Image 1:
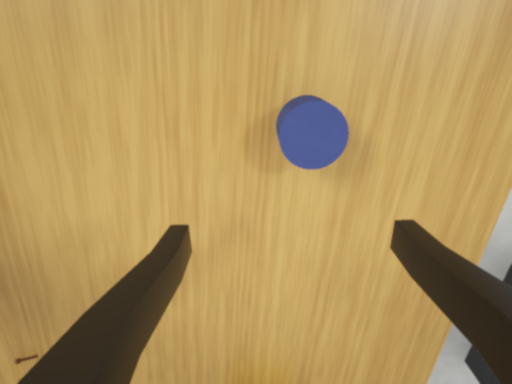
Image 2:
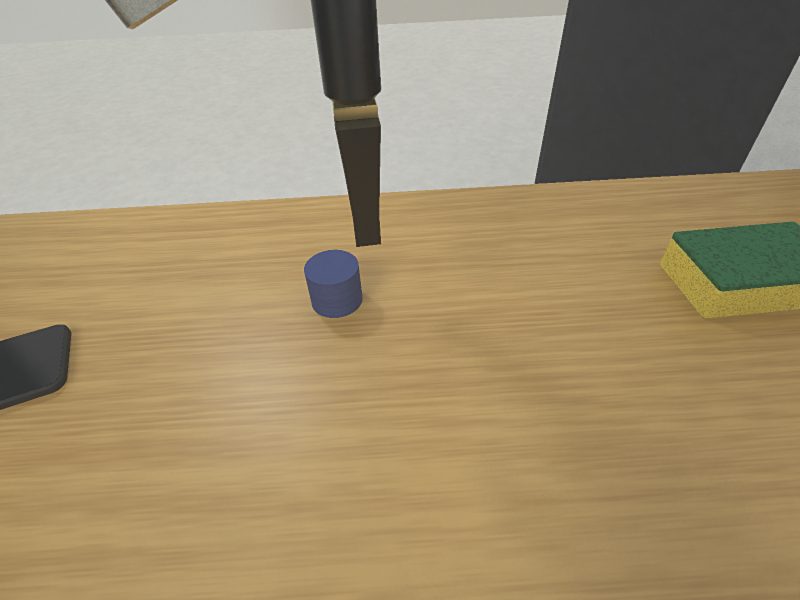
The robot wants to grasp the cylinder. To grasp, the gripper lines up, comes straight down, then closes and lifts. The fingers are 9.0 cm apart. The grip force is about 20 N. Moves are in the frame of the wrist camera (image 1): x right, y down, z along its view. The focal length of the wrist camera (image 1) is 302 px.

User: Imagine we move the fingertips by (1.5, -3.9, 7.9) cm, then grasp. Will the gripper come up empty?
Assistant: Yes

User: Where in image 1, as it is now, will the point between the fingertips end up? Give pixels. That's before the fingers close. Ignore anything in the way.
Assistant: (298, 164)

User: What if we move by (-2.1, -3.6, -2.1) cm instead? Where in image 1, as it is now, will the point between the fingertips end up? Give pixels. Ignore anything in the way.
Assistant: (242, 150)

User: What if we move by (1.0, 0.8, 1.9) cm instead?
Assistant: (307, 245)

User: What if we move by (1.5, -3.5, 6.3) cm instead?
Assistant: (302, 169)

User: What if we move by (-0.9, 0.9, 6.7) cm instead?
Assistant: (265, 235)
